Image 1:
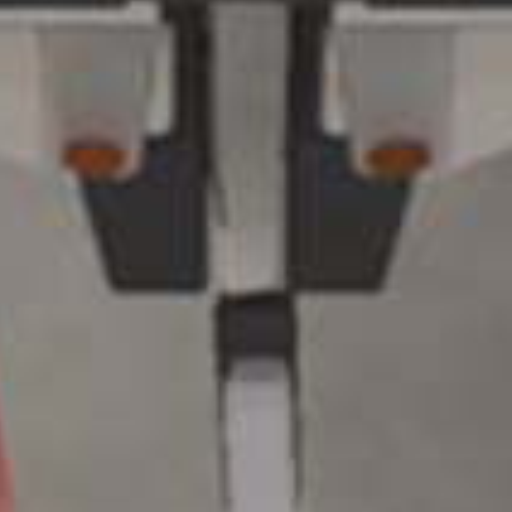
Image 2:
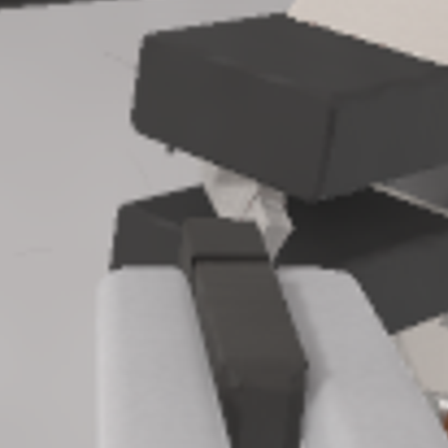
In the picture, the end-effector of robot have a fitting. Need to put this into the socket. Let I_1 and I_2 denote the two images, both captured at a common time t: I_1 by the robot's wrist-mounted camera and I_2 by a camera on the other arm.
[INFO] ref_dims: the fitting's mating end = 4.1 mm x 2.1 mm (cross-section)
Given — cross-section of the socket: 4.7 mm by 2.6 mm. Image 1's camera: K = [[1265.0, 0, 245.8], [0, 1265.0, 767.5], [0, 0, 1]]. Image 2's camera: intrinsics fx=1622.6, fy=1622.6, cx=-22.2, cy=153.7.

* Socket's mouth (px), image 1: (254, 298)
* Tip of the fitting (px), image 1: (245, 286)
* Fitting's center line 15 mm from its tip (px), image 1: (245, 112)
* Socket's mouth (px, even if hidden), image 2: (216, 262)
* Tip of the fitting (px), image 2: (269, 243)
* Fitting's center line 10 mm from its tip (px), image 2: (250, 199)
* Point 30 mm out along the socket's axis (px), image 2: (177, 126)
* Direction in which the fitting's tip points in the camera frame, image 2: [-0.01, 0.33, -0.94]
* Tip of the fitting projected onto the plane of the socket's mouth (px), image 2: (275, 260)
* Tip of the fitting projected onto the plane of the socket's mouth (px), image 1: (247, 318)
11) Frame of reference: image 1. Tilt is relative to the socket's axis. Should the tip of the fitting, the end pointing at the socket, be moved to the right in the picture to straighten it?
Yes
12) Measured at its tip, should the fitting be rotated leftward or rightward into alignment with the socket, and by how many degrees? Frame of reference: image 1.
Rightward, 3°
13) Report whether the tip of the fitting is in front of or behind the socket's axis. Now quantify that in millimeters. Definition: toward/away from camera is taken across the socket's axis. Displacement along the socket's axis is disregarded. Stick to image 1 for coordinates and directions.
4.6 mm in front
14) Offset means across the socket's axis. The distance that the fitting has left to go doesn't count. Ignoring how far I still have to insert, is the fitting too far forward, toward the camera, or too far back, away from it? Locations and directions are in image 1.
It's too far forward.
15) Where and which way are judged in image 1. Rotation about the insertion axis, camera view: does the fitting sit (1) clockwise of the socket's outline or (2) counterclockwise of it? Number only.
2
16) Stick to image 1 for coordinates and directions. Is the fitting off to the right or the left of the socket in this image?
The left
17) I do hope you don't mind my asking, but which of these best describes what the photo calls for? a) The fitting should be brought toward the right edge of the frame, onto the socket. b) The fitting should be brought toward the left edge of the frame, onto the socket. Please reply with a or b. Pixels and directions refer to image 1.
a
